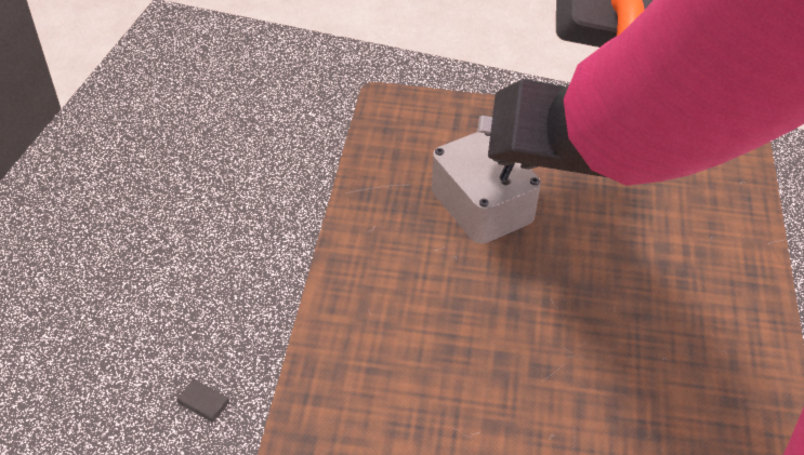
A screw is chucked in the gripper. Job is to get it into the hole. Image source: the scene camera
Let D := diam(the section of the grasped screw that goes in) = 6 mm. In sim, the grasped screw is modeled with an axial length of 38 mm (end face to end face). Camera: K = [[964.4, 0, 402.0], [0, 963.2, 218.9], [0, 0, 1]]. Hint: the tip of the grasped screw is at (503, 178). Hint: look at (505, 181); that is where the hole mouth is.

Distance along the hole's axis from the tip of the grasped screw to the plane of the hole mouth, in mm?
2.8 mm
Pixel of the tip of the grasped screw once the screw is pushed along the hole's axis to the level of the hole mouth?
(502, 181)
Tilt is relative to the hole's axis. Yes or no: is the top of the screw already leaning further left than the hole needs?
no
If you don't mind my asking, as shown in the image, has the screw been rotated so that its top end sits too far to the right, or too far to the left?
Its top end sits 14° too far to the right.
